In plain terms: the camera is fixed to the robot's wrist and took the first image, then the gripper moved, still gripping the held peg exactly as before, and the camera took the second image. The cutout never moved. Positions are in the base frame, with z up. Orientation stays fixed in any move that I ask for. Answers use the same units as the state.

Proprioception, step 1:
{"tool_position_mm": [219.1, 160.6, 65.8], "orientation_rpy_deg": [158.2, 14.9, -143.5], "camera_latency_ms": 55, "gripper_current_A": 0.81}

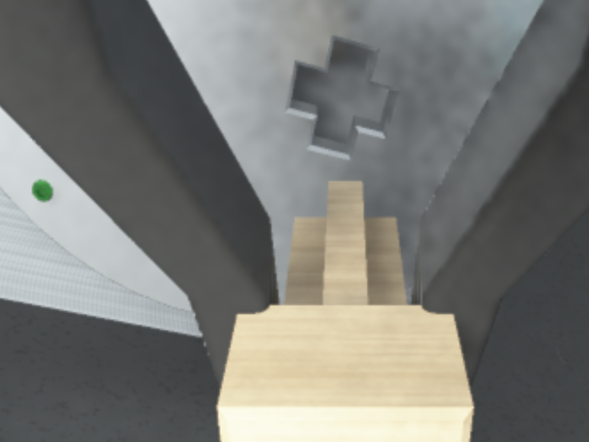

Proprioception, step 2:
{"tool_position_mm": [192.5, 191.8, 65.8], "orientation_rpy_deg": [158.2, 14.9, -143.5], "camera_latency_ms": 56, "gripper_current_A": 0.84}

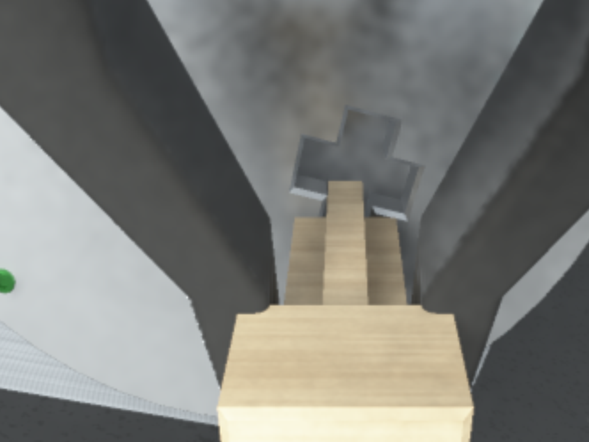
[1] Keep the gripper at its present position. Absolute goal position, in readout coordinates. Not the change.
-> [192.5, 191.8, 65.8]
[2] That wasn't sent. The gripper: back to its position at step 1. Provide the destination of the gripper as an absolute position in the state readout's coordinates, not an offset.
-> [219.1, 160.6, 65.8]
